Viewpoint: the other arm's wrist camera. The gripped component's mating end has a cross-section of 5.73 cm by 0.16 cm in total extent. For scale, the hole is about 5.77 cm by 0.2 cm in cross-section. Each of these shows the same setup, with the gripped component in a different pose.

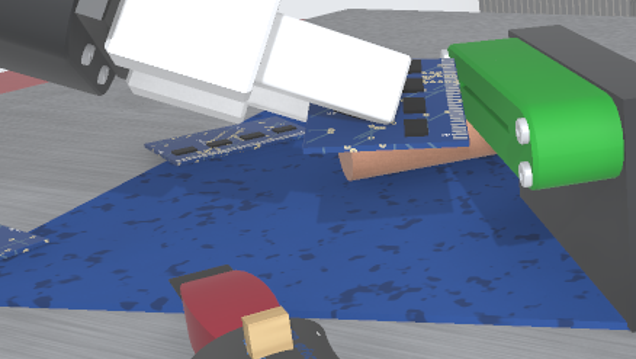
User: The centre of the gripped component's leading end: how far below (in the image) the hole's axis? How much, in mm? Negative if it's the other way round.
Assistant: -2

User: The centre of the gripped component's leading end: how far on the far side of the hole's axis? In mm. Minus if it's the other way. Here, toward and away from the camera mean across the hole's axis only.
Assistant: 7

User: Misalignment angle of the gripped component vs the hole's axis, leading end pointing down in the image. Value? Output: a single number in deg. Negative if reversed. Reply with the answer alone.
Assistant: 5

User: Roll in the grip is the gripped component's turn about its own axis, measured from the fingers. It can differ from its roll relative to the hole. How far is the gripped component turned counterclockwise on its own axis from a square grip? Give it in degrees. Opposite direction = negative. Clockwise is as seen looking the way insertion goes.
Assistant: -30

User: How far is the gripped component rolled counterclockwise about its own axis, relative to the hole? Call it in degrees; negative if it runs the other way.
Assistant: -11

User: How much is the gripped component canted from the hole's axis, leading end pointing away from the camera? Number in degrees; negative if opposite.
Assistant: -7

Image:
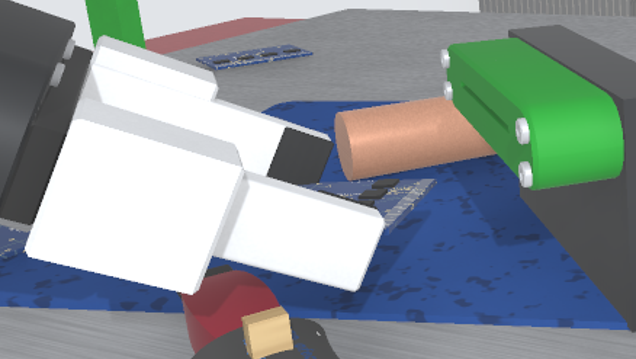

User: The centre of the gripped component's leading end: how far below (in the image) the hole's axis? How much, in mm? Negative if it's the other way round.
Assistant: 24

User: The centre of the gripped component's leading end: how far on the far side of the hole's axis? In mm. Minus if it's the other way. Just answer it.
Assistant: -4

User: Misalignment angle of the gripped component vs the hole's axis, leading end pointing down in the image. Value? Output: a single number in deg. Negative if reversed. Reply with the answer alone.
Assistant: 6

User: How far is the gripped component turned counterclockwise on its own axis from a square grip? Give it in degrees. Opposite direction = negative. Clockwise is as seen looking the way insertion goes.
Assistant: 7

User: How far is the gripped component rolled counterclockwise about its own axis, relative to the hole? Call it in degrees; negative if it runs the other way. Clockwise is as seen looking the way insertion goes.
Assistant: 7

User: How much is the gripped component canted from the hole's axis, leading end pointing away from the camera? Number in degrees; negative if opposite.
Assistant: -20

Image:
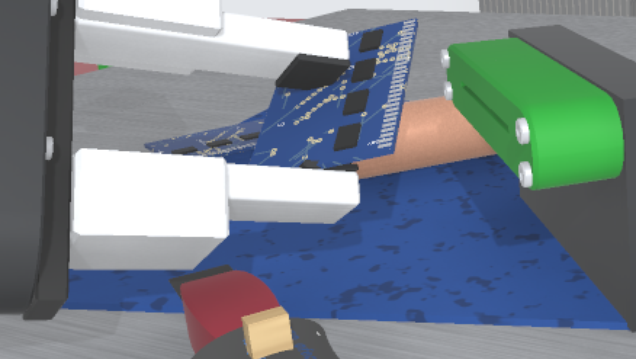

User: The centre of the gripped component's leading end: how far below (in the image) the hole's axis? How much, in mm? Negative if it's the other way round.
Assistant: -9

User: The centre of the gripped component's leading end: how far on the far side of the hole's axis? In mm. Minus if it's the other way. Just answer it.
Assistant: 6

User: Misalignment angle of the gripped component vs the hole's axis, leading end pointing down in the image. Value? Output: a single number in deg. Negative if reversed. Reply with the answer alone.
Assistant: -6

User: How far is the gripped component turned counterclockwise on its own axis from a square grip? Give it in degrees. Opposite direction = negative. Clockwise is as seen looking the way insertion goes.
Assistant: 30

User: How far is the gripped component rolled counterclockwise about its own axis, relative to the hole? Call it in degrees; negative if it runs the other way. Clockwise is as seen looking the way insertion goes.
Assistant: -23

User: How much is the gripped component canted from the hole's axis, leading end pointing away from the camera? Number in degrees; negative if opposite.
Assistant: -25

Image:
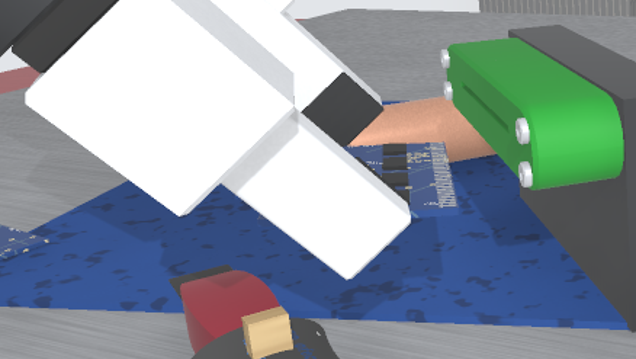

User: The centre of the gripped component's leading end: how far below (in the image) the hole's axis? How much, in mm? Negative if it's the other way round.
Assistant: 16

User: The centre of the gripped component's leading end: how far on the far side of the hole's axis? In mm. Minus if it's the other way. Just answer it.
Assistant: -30

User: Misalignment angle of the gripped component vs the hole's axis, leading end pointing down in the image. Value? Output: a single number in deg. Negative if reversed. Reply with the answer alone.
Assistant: 5

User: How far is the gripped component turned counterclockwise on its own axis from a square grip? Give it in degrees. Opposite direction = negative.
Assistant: 7

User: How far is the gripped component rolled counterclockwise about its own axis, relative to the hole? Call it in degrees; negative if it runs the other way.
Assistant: 1

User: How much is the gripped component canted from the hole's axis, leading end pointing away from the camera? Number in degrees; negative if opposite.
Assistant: -6
